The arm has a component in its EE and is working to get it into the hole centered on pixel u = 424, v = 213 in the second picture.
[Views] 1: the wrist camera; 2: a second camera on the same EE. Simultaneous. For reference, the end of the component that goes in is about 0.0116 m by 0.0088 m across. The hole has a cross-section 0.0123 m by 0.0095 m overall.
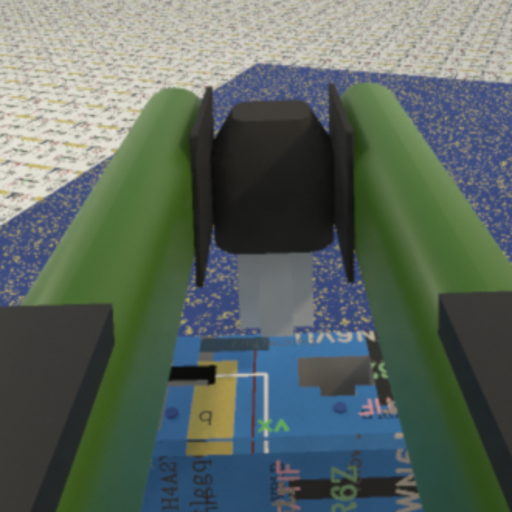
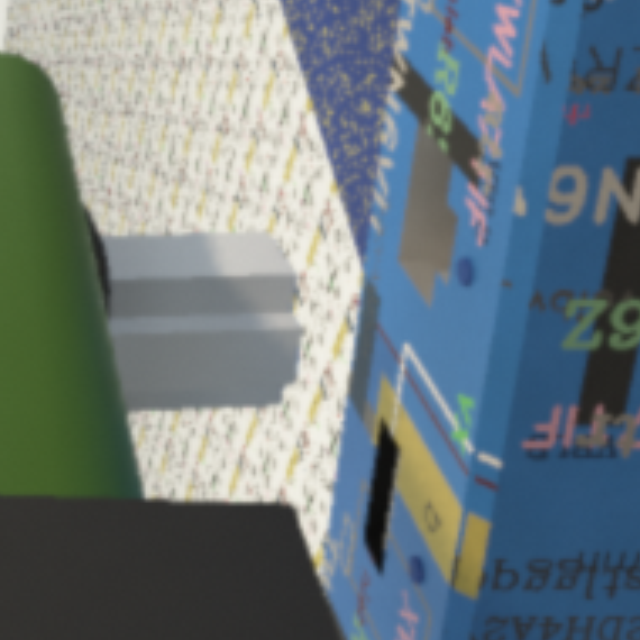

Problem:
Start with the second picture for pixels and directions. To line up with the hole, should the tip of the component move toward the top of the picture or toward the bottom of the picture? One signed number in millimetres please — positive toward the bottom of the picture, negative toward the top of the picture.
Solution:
-8
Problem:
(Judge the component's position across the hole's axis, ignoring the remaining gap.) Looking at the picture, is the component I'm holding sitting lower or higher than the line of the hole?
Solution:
lower
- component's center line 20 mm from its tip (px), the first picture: (273, 204)
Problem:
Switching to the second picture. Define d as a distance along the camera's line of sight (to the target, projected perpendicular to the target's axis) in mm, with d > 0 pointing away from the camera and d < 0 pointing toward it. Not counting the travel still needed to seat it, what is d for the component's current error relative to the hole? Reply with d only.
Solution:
5
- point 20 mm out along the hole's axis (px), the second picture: (164, 212)
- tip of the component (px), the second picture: (276, 317)
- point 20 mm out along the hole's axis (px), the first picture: (334, 259)
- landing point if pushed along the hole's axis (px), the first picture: (278, 370)
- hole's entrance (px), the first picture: (335, 371)
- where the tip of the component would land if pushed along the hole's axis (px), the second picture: (405, 317)
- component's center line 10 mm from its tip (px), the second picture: (151, 321)
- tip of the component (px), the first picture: (276, 314)
